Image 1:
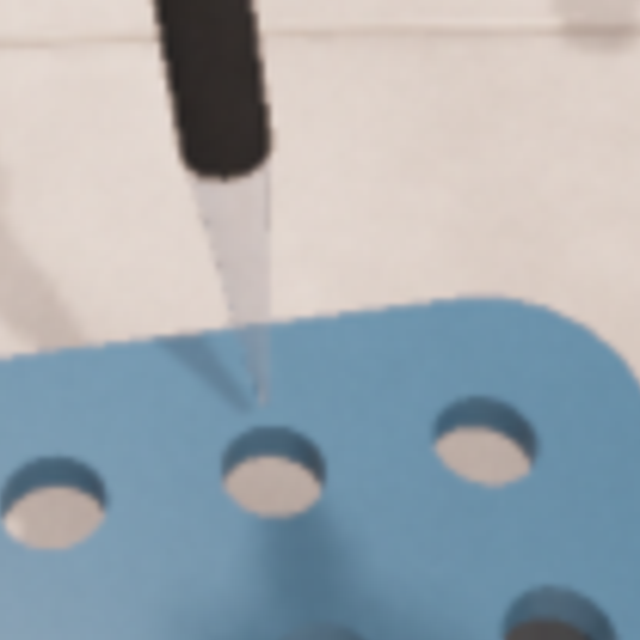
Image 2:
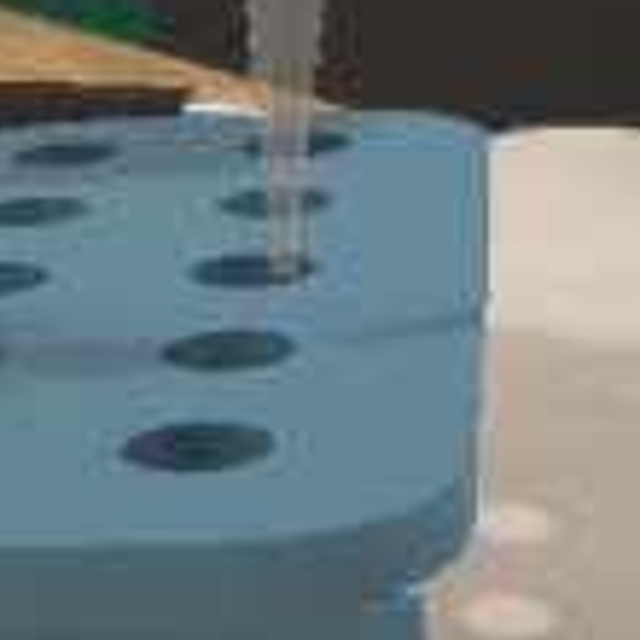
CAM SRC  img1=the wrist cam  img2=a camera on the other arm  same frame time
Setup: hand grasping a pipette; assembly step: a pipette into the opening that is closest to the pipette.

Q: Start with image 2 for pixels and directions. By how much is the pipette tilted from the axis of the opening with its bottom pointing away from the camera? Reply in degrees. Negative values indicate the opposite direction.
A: -7
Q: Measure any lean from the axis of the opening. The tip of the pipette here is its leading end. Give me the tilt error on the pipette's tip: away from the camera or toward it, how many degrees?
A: Toward the camera, 7°
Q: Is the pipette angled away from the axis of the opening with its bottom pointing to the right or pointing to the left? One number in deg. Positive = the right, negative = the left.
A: -4
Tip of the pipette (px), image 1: (264, 398)
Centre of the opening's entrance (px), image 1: (273, 469)
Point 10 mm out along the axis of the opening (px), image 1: (276, 415)
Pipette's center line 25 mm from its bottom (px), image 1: (241, 246)
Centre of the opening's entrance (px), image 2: (228, 350)
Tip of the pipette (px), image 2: (283, 275)
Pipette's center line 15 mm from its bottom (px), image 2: (284, 101)
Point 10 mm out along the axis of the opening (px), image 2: (221, 238)
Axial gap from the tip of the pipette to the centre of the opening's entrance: 6.4 mm
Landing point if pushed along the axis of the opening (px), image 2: (287, 347)
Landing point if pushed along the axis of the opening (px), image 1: (262, 433)
